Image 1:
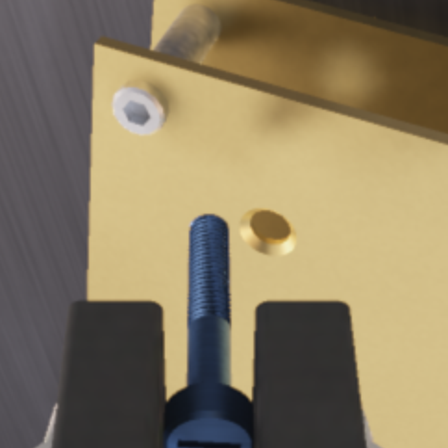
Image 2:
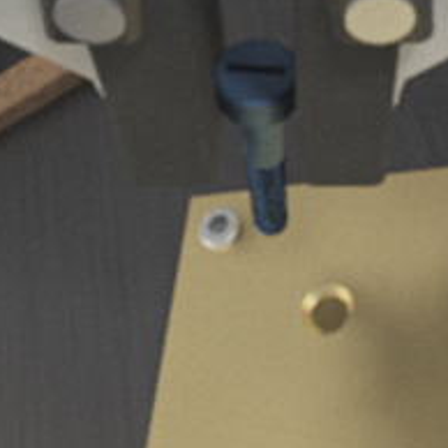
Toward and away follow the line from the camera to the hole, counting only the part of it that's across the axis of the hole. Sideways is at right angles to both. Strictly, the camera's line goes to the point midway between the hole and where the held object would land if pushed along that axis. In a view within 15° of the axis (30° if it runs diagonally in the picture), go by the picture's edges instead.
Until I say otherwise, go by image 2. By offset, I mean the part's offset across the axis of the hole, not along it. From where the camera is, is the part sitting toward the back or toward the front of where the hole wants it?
back

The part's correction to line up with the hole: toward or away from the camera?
Toward

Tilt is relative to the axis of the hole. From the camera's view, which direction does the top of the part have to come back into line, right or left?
Left

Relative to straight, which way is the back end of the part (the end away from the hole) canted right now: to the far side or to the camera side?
Camera side
